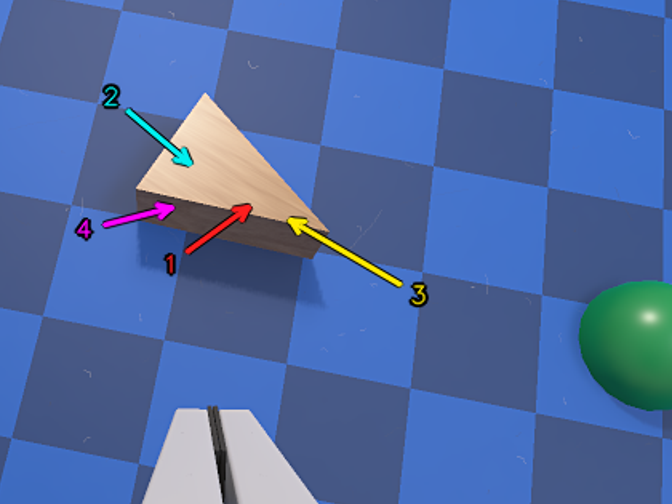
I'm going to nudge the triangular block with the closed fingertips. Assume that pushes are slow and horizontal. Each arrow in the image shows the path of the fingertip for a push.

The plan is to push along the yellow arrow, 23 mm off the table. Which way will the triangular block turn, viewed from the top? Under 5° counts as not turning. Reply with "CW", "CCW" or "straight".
straight

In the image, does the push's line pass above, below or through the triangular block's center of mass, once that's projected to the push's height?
Through it

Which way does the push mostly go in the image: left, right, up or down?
left

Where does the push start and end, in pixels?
From (399, 284) to (290, 220)
